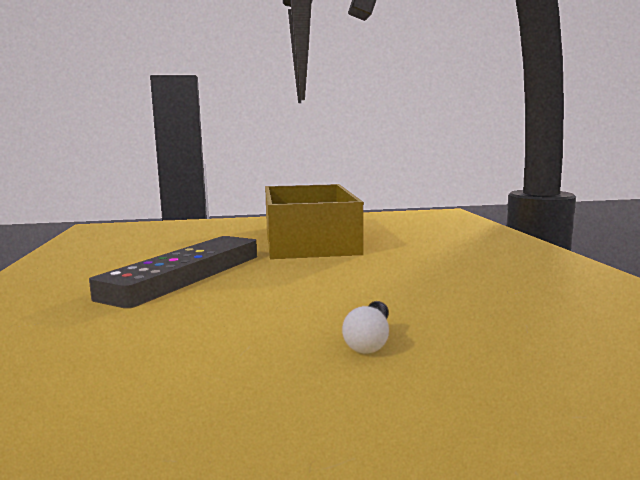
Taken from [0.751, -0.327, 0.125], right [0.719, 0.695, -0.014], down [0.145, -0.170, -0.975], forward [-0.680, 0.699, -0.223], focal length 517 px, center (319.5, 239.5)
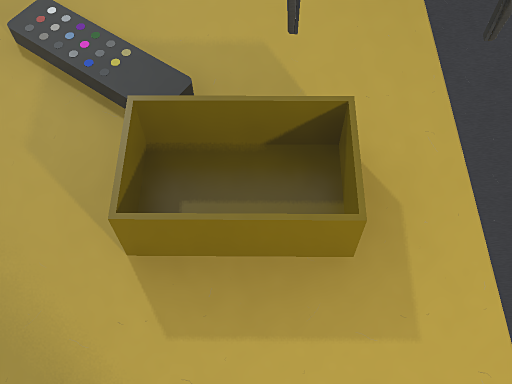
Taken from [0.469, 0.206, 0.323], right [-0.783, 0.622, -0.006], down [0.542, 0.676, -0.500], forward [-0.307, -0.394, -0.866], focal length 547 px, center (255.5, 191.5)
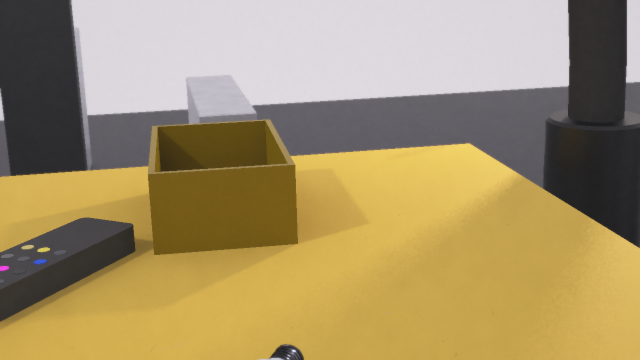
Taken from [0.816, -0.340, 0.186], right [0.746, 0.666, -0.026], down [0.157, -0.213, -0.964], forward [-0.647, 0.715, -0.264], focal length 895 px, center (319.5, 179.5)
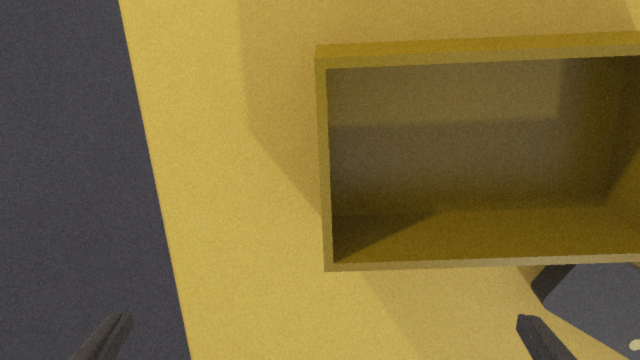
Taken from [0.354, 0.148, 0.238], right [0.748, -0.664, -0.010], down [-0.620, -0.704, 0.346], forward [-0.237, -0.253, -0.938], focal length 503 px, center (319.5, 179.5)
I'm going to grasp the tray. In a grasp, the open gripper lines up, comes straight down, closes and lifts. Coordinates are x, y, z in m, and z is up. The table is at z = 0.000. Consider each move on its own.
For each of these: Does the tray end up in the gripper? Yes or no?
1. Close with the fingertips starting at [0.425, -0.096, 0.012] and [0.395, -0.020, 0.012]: No
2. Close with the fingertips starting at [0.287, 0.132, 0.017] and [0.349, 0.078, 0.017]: Yes
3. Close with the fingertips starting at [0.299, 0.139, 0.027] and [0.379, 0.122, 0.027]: No
